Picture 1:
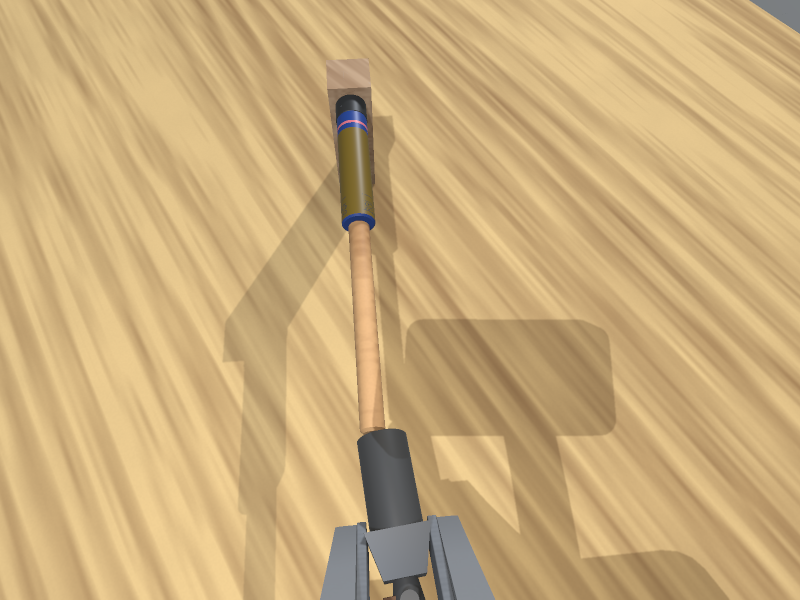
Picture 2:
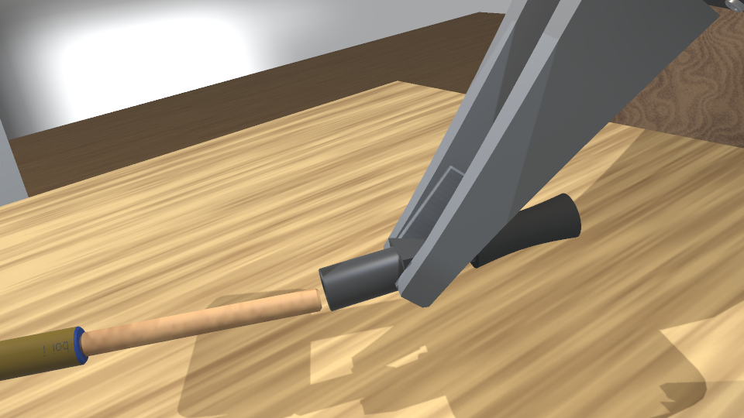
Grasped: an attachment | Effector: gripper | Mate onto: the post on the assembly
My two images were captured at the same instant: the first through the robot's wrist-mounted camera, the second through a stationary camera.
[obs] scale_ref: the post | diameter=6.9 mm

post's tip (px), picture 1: (372, 433)
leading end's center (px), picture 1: (381, 437)
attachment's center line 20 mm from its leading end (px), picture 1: (394, 515)
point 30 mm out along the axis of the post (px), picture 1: (381, 556)
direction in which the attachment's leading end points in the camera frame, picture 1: [-0.18, -0.84, 0.52]
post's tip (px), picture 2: (320, 299)
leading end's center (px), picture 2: (324, 290)
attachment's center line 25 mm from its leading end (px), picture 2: (403, 266)
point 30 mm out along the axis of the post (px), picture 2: (419, 280)
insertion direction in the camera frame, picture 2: [-0.98, 0.18, -0.10]
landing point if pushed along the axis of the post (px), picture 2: (319, 291)
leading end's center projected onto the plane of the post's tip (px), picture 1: (381, 431)
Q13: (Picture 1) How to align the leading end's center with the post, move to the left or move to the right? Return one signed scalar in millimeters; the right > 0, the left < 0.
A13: -2.2
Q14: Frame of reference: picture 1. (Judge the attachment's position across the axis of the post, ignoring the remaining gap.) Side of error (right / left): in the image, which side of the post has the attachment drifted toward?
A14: Right
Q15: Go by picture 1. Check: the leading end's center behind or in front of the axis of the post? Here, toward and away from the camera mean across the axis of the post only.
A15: in front
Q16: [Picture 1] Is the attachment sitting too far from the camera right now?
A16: No
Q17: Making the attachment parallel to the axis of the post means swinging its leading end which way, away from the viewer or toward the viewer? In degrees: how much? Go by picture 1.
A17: 4° toward
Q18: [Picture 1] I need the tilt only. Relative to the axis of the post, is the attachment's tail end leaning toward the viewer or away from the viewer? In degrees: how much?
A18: 4° toward
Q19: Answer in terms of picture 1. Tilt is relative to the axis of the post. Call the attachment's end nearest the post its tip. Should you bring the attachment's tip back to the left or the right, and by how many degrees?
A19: The right, 5°
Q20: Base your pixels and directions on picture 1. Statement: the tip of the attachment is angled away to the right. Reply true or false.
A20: false
